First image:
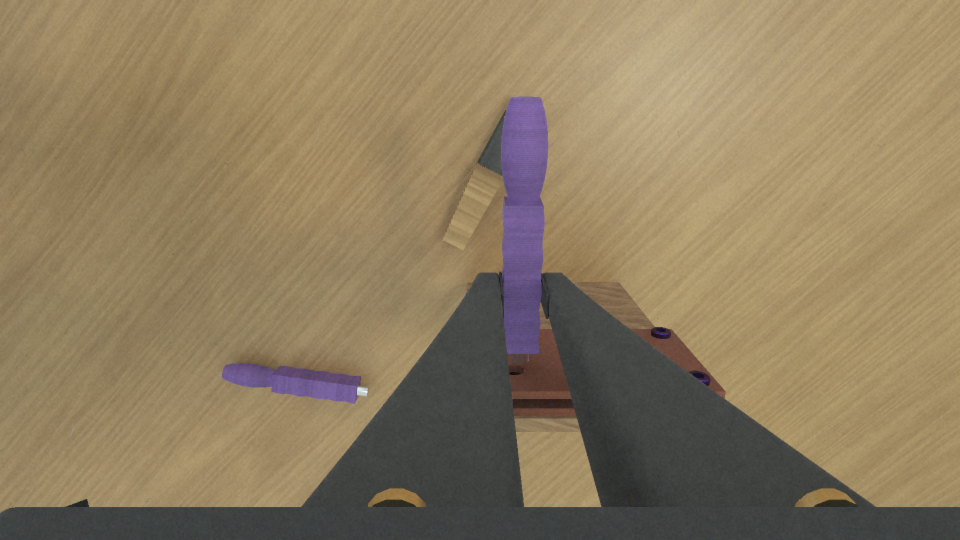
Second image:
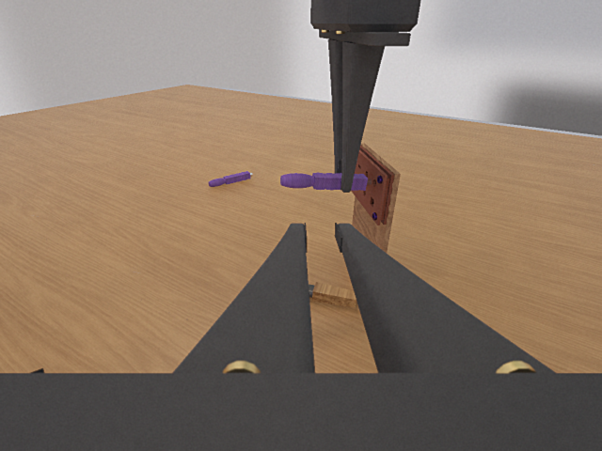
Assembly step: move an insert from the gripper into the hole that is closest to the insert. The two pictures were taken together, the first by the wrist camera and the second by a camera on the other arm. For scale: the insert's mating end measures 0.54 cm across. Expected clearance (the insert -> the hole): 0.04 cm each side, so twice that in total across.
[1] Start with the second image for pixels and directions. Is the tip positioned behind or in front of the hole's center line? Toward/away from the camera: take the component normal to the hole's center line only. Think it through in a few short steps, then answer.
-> The second image: tip at (370, 182), hole at (374, 182)
The first image: tip at (519, 360), hole at (513, 369)
Let g be the gap along the axis, d the offset away from the second image's camera, and s the offset downward in the second image
s ≈ -0.6 mm
In the second image it looks 3.3 mm out along the axis: 0.92 g + 0.39 d = 3.3
In the first image it looks 1.5 mm across the axis (right is positive): 0.88 d - 0.48 s = 1.5
Solving: g = 3.0 mm, d = 1.4 mm
Final answer: Behind
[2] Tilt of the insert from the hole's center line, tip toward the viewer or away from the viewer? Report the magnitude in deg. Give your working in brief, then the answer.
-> If it were straight, the insert would be seen about 68° from end-on
It's seen about 65° from end-on
Its rear end leans 68 - 65 = 3° toward the viewer, so its tip points away from the viewer
Final answer: Away, 3°
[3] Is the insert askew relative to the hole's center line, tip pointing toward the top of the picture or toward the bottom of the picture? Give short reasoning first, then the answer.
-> Tip at (370, 182)
50 mm back along its center line: (310, 181)
If it were straight, that would be at (309, 186)
The difference has a component of 5.7 px toward the top of the picture
At about 1.29 px/mm, that's 5.7 / 1.29 = 4.4 mm
Its rear end leans asin(4.4 / 50) = 5° that way, so its tip points toward the bottom of the picture
Final answer: Down
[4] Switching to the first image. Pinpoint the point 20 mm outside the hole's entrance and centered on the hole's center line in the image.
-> (514, 305)
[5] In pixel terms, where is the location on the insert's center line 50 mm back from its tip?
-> (523, 191)
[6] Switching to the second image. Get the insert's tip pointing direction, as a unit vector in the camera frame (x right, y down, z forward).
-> [0.98, -0.01, 0.22]
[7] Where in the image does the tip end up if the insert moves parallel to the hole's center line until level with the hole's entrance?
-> (373, 181)
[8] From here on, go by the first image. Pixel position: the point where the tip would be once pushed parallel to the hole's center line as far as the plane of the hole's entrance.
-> (518, 369)
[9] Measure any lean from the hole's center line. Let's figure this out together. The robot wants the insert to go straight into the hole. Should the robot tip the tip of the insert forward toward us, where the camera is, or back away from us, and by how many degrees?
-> Forward toward us, 6 degrees.
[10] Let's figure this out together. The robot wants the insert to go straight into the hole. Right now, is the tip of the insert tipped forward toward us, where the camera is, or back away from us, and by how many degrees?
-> Back away from us, 6 degrees.
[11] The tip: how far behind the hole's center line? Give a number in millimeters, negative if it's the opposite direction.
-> 0.2
